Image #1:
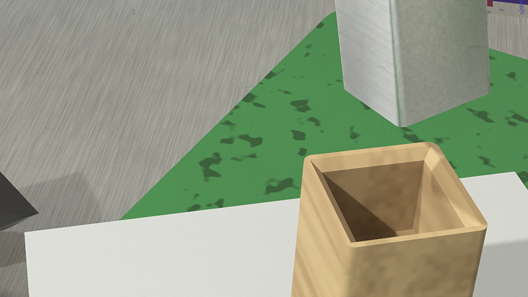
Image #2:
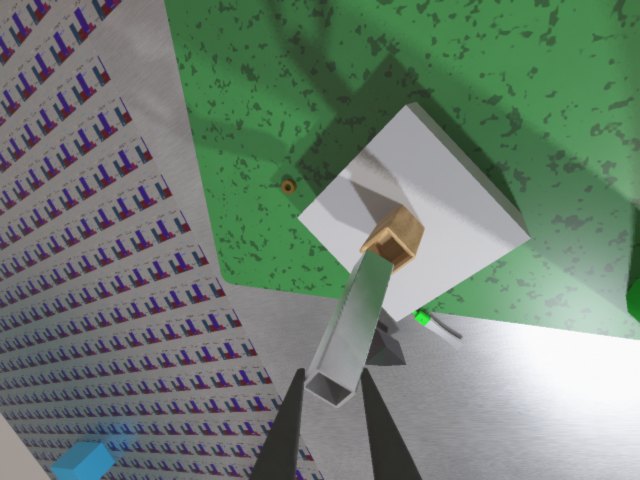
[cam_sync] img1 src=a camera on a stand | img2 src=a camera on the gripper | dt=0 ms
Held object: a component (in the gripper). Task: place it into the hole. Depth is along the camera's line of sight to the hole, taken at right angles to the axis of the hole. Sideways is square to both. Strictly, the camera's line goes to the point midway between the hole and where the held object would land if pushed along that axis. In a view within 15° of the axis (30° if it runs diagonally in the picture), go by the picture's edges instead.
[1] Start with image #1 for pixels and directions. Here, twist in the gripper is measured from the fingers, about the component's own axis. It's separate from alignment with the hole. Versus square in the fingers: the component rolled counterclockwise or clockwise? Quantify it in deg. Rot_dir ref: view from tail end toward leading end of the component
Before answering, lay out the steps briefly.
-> Across its leading end, its midline runs from (369,107) to (460,72)
Square in the fingers, that would run from (388,114) to (442,65)
So it's rolled about 26° clockwise
Answer: Clockwise, 26°
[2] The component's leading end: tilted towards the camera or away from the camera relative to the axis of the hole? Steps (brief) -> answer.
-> If it were straight, the component would be seen about 57° from end-on
It's seen about 61° from end-on
Its tail end leans 61 - 57 = 4° away from the camera, so its leading end points towards the camera
Answer: Towards
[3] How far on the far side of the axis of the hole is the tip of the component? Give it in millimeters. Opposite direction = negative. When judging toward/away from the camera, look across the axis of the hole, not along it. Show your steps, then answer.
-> Image #1: leading end at (415,89), hole at (393,191)
Image #2: leading end at (373,266), hole at (386,253)
Let g be the gap along the axis, d the offset away from image #1's camera, and s the offset to the right in image #1
s ≈ 1.3 mm
In image #1 it looks 19.1 mm out along the axis: 0.8 g + 0.61 d = 19.1
In image #2 it looks -3.6 mm across the axis (right is positive): -0.73 d - 0.68 s = -3.6
Solving: g = 21.0 mm, d = 3.7 mm
Answer: 3.7
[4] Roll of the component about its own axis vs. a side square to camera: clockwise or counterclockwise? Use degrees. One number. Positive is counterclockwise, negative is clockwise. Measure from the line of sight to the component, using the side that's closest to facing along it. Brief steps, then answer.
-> Across its leading end, its midline runs from (369,107) to (460,72)
Square to the camera, that would run from (361,93) to (471,85)
So it's rolled about 32° counterclockwise
Answer: 32
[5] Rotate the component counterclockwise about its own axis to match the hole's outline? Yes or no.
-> No
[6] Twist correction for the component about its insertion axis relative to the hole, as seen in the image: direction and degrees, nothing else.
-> clockwise 13°
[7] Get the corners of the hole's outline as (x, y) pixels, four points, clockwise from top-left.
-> (322,164), (425,152), (467,219), (357,234)
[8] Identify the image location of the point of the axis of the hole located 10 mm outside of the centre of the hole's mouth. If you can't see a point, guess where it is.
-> (399,149)
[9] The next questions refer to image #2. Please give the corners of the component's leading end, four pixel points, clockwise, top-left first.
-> (367,248), (395,265), (378,283), (352,267)
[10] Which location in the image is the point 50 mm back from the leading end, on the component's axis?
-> (351,324)
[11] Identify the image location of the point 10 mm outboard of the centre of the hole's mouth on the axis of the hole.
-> (383,259)
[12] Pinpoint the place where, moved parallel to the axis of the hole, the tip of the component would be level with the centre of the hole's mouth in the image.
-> (380,253)
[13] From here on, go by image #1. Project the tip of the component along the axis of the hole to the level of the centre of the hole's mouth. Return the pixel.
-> (401,181)
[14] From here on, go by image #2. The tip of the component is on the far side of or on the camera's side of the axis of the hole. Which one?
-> Far side
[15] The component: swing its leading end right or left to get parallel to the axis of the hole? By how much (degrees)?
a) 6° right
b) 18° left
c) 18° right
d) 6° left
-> a
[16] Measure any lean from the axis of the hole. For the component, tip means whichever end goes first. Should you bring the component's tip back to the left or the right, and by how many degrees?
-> The right, 6°
